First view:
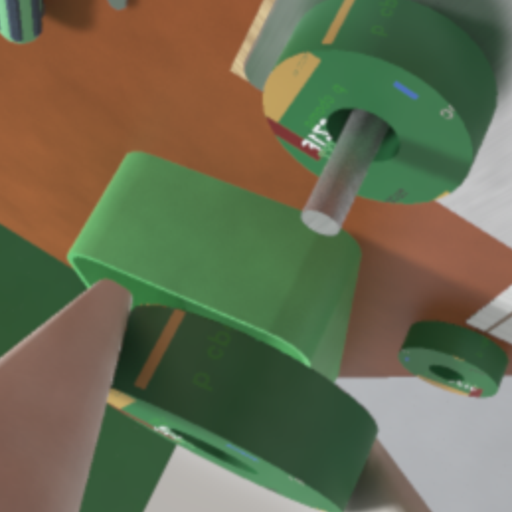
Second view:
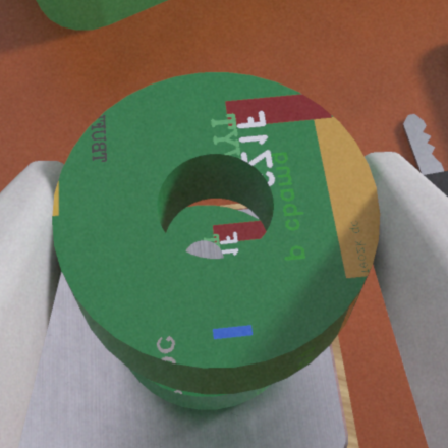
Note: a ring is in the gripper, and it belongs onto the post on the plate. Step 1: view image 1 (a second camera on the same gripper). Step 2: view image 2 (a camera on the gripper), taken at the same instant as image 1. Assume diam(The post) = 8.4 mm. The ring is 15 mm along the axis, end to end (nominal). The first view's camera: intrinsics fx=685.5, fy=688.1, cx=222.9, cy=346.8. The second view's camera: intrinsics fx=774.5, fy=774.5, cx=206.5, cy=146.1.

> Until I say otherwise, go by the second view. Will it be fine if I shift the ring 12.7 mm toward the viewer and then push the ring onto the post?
Not yet. That move goes the wrong way. Move the ring 12.7 mm away from the viewer. Then guide it straight on.
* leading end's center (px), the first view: (251, 374)
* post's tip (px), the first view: (319, 223)
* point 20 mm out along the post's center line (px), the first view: (279, 306)
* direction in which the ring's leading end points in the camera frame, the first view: [0.45, -0.87, 0.23]
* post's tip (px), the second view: (203, 259)
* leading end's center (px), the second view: (216, 245)
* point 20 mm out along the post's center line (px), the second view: (200, 219)
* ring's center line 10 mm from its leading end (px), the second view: (215, 218)
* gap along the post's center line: 37.9 mm
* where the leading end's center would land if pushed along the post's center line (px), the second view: (218, 317)
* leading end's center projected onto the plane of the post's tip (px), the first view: (338, 196)
